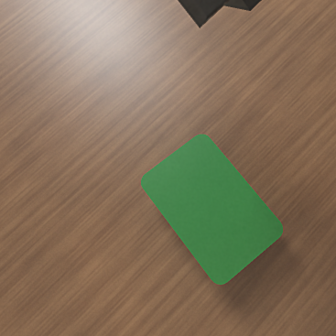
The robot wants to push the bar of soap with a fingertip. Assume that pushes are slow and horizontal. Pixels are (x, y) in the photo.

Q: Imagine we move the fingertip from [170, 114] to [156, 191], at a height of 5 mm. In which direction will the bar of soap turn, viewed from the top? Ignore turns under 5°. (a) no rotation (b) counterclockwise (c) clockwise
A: b
